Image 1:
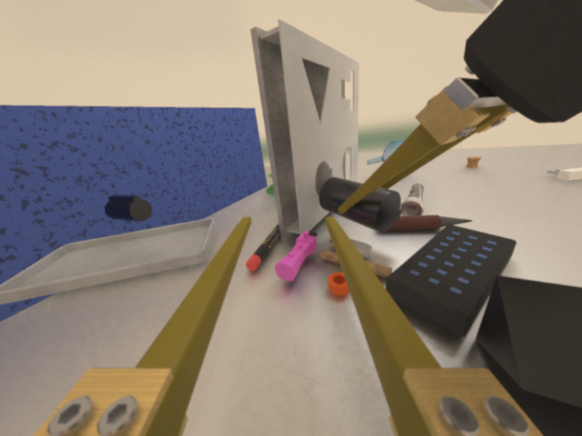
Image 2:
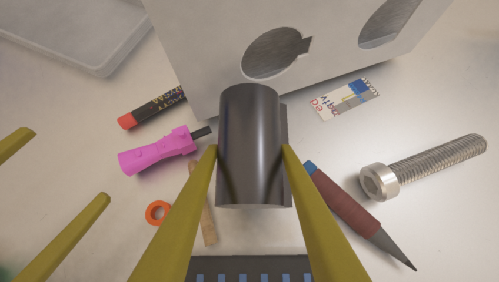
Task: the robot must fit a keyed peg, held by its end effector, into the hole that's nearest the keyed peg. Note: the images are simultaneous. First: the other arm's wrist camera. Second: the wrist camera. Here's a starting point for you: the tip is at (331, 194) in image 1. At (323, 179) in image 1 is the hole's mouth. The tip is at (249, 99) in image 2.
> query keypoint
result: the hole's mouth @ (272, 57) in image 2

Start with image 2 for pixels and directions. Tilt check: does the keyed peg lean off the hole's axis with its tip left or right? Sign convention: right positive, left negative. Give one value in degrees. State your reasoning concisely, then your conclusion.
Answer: Tip at (249, 99)
50 mm back along its center line: (249, 181)
If it were straight, that would be at (282, 173)
The difference has a component of 32.7 px left
At about 1.84 px/mm, that's 32.7 / 1.84 = 17.8 mm
Its back end leans asin(17.8 / 50) = 21° that way, so its tip points right
Final answer: 21
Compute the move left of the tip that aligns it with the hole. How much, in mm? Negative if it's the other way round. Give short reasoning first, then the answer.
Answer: Tip at (249, 99), hole at (272, 57)
Gap along the axis ≈ 18.7 mm
Pushed straight in, it lands at (239, 76)
Its miss has a component of 38.7 px left
Scale that way ≈ 1.6 px/mm
Offset = 38.7 / 1.6 = 24.2 mm
Final answer: -24.2
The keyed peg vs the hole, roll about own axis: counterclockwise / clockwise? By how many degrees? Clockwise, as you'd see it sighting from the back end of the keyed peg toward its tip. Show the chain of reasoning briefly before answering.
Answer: Across its tip, its midline runs from (216, 91) to (278, 106)
Matched to the hole, that would run from (215, 99) to (283, 99)
So it's rolled about 25° clockwise
Final answer: Clockwise, 25 degrees
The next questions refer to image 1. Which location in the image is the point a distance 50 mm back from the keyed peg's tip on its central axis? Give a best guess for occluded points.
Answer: (374, 207)
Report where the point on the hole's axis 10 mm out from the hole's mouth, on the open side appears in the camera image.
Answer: (331, 180)
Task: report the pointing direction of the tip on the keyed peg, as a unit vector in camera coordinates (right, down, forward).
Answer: [-0.59, -0.31, 0.74]
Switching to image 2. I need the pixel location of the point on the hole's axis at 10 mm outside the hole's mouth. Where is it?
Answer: (279, 69)
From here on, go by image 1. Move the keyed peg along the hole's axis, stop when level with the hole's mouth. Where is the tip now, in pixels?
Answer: (315, 192)
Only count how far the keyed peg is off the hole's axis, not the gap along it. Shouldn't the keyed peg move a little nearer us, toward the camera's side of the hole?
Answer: No
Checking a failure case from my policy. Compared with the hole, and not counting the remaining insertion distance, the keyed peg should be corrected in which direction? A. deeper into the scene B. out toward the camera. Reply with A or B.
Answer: A
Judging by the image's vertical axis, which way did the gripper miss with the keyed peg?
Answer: Down
